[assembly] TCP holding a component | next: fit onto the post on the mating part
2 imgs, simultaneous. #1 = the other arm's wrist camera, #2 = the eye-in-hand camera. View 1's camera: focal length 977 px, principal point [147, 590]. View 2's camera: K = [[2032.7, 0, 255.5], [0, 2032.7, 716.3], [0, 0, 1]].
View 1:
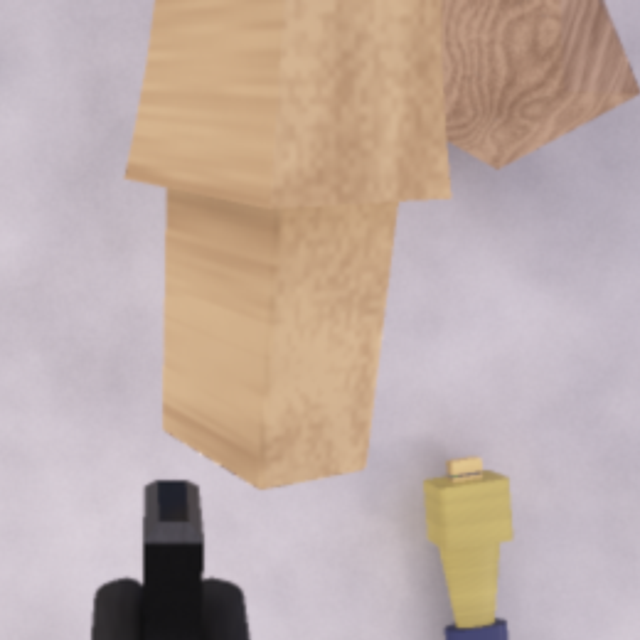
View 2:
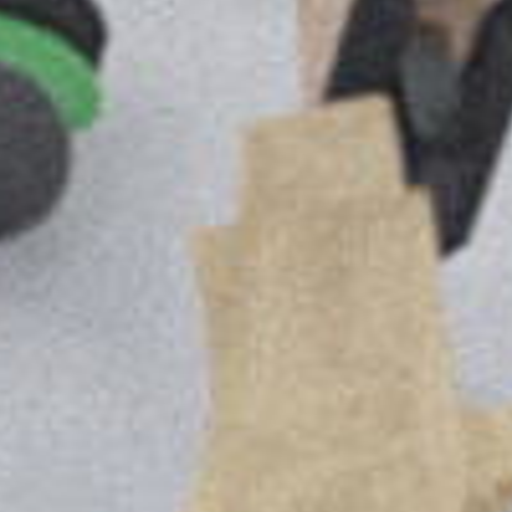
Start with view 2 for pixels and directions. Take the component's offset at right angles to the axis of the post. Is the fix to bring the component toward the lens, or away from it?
Away from the lens, 3.0 mm.

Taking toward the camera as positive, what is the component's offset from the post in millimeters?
3.0 mm

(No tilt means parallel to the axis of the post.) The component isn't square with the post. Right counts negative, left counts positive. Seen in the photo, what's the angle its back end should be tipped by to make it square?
-2°

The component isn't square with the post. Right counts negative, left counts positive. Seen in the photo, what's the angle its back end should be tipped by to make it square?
-2°

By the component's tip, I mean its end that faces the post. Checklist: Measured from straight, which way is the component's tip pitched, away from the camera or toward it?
The tip is pitched 4° toward the camera.

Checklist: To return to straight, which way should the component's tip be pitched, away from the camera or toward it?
The tip should be pitched 4° away from the camera.

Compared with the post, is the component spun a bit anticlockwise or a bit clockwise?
anticlockwise

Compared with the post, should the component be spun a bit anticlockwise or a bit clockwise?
clockwise
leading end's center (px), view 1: [259, 449]
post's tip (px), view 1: [172, 500]
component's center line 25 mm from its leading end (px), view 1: [282, 105]
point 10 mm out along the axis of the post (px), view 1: [174, 385]
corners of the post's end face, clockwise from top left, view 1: [157, 479], [185, 479], [189, 522], [158, 522]
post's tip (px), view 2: [423, 212]
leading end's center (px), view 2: [333, 211]
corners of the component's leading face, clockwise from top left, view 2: [239, 119], [388, 92], [422, 297], [283, 320]
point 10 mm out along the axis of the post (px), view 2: [433, 269]
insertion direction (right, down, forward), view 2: [0.00, -0.59, 0.81]
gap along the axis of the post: 4.6 mm
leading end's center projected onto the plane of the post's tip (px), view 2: [331, 186]
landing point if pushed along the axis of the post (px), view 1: [255, 500]
